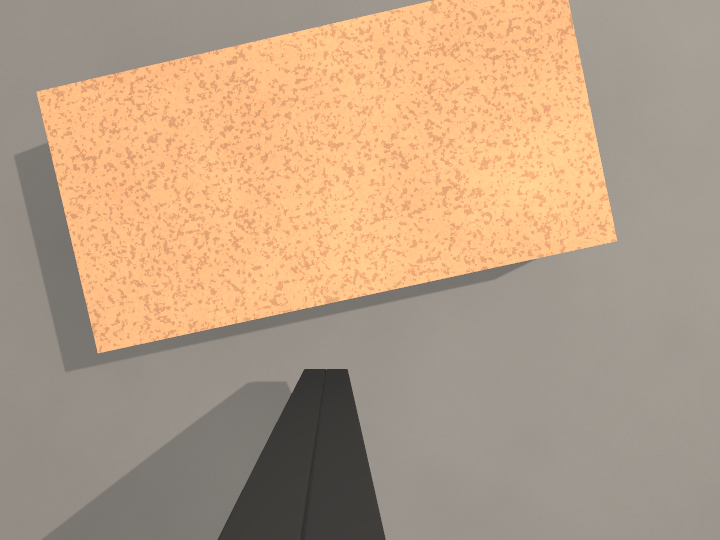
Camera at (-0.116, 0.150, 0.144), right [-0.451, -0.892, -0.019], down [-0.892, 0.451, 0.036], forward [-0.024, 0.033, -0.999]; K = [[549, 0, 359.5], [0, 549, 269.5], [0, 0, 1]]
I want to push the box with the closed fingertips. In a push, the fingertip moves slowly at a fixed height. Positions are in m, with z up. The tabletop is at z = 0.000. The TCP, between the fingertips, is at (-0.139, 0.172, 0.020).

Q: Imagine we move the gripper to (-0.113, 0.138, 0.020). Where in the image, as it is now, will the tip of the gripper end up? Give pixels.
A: (409, 211)

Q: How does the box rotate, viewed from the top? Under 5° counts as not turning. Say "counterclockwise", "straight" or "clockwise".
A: counterclockwise

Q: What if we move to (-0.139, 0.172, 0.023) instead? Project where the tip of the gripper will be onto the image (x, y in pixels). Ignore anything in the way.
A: (326, 385)
